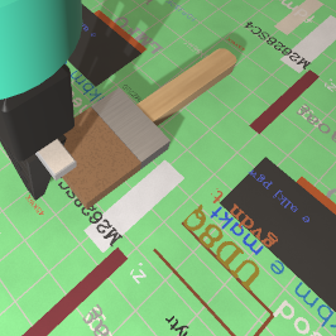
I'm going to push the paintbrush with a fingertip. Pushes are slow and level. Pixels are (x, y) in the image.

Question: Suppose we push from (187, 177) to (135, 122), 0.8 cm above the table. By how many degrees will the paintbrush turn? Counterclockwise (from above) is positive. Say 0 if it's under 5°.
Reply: 0
